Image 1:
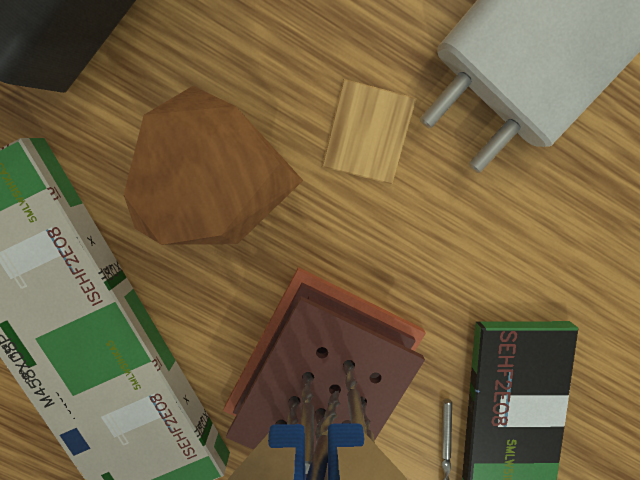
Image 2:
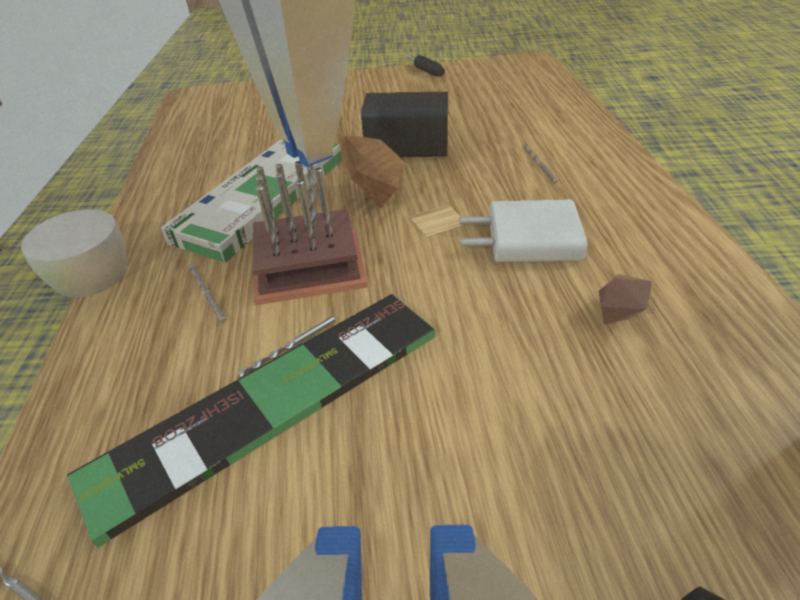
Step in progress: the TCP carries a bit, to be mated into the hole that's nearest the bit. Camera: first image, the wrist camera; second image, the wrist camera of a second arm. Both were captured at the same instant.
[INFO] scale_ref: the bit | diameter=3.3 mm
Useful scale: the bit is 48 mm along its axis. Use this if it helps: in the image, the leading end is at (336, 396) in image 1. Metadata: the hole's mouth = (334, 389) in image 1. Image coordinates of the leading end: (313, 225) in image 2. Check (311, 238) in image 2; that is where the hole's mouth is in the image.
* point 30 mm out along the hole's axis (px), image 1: (340, 463)
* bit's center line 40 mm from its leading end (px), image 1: (316, 475)
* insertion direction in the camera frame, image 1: [-0.01, -0.23, 0.97]
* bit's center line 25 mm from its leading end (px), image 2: (310, 174)
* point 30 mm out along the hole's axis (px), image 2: (301, 184)
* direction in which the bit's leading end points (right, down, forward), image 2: [-0.02, 0.87, 0.48]
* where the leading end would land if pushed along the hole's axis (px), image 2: (315, 236)
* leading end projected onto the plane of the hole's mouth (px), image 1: (335, 382)
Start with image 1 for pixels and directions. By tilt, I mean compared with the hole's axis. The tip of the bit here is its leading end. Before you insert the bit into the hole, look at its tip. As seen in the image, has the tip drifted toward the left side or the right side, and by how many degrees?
The right side, 7 degrees
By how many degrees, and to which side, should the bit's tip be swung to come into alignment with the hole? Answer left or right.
7 degrees, left
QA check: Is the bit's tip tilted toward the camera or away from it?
The tip is tilted 12° away from the camera.
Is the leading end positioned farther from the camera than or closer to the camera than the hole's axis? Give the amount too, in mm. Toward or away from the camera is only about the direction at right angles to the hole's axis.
closer, 2.2 mm
